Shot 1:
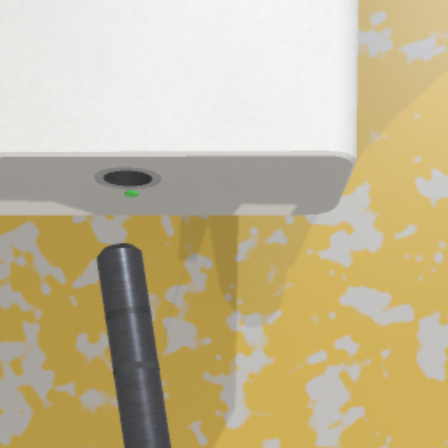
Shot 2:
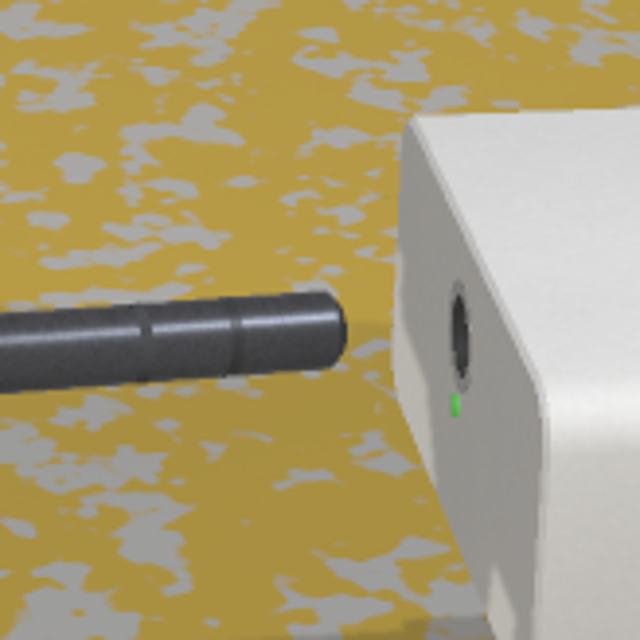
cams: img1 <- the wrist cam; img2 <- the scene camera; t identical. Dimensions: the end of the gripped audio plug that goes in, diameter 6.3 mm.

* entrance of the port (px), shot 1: (127,178)
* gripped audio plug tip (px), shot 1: (118,248)
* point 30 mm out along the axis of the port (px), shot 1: (124,395)
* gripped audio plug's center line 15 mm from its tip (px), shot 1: (134,355)
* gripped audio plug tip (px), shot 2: (337,329)
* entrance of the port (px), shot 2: (460,336)
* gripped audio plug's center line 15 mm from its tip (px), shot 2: (159,342)
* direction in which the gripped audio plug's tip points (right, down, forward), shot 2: [0.92, -0.05, 0.38]
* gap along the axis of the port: 10 mm
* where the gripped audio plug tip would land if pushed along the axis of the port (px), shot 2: (458,323)
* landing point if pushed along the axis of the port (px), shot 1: (119,177)

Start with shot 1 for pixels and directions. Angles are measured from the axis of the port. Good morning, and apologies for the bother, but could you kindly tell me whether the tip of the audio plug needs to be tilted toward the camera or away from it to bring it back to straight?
Toward

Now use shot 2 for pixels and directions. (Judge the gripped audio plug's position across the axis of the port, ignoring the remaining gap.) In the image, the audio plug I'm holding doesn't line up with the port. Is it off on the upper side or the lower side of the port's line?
upper

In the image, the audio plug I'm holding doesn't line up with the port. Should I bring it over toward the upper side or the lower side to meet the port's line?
lower
